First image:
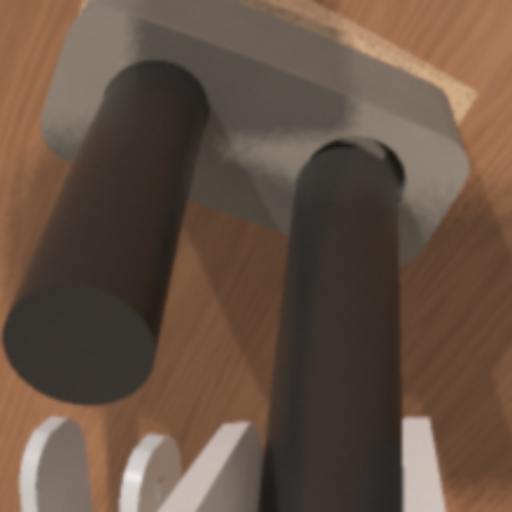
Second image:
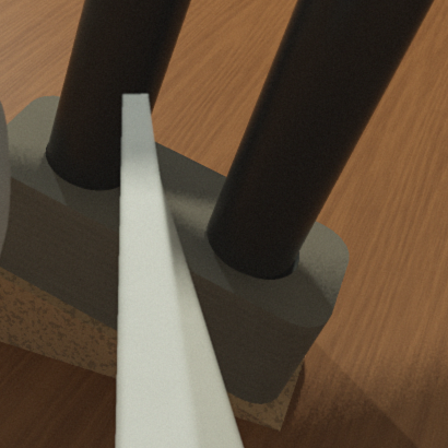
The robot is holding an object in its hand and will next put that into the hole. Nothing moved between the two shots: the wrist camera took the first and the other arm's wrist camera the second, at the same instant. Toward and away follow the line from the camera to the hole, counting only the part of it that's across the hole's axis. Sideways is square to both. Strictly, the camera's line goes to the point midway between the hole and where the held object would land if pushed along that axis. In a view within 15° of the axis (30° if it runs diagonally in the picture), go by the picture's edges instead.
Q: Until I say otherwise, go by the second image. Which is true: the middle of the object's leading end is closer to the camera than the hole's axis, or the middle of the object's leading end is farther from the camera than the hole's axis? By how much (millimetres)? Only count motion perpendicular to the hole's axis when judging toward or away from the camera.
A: Closer, 1.6 mm
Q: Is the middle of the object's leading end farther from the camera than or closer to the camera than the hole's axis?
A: Closer
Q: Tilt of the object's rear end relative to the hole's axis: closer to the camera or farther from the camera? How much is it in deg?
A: Closer, 5 degrees
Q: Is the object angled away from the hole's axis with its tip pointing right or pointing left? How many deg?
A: Right, 1 degree
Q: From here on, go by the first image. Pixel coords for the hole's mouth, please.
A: [354, 181]
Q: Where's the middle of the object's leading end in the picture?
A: [346, 190]
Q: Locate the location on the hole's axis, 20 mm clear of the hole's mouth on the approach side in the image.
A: [357, 231]
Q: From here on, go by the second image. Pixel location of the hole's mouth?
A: [255, 242]
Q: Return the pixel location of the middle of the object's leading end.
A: [251, 239]
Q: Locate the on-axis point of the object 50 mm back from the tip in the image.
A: [327, 76]
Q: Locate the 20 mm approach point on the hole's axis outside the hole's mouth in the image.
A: [286, 182]
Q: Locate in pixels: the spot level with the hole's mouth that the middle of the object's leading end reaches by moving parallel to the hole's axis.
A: [248, 244]
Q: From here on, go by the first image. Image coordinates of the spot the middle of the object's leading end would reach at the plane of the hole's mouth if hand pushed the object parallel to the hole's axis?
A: [346, 185]
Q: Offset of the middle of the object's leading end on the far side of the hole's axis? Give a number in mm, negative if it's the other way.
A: 0.8
